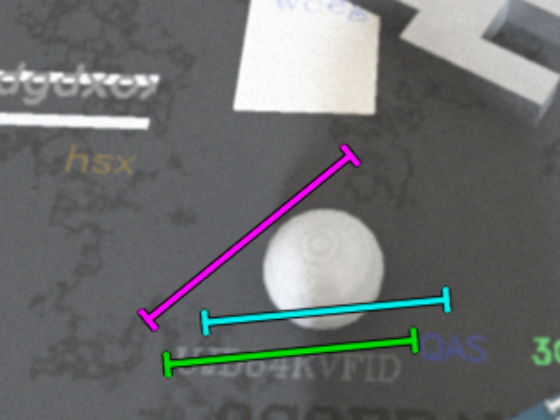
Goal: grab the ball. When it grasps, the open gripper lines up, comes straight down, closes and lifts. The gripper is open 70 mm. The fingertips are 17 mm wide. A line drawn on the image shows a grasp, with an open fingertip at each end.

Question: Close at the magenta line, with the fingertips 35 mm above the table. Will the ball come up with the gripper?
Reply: No
